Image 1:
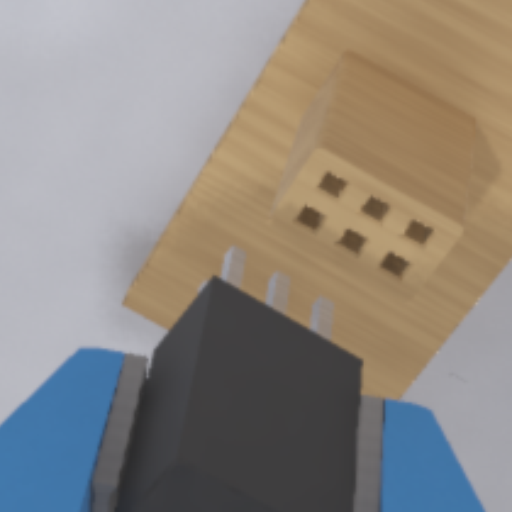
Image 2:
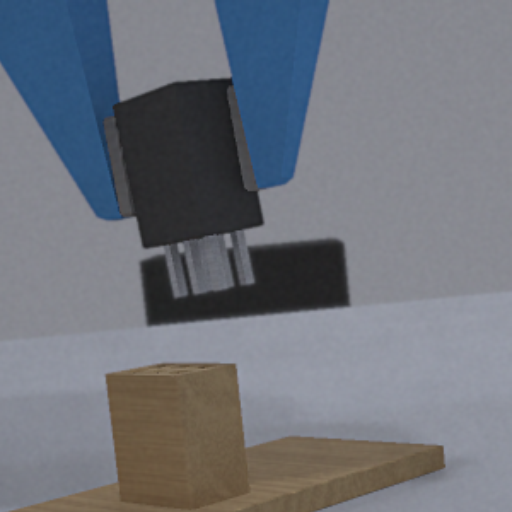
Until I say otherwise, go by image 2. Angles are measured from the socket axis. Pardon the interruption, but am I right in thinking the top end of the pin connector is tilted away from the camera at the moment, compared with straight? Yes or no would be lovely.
Yes
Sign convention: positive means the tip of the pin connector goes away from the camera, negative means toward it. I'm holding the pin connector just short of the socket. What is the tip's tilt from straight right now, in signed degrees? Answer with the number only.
-2
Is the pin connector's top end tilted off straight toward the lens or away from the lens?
Away from the lens, 2 degrees.
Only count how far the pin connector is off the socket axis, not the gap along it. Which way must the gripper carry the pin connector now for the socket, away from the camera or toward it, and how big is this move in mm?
Away from the camera, 2.1 mm.
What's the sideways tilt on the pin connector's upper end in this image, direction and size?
Left, 5°
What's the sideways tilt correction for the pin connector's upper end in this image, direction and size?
Right, 5°
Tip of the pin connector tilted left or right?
Right
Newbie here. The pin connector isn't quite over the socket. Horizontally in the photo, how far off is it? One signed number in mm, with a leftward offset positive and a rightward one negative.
-7.9 mm
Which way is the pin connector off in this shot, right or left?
It's off to the right.
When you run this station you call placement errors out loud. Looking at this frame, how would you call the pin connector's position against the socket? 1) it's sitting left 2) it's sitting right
2
